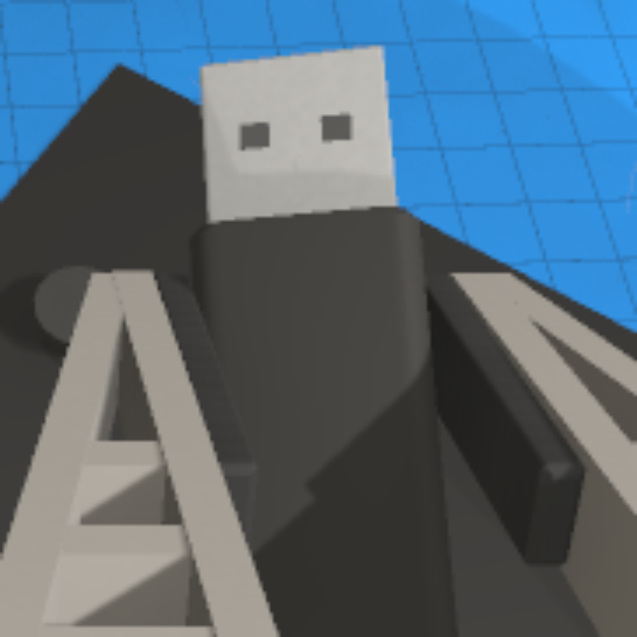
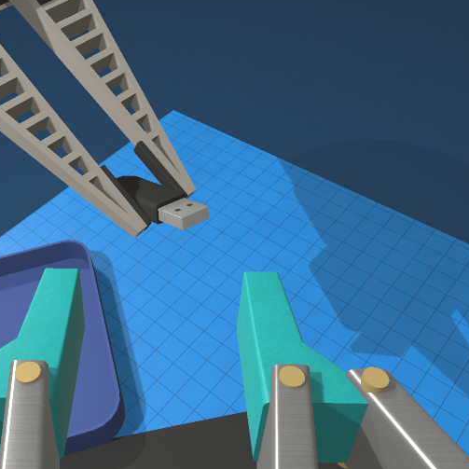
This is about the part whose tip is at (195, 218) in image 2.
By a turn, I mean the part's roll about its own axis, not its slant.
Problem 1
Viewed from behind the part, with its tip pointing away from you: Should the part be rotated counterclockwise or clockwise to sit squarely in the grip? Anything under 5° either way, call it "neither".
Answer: clockwise
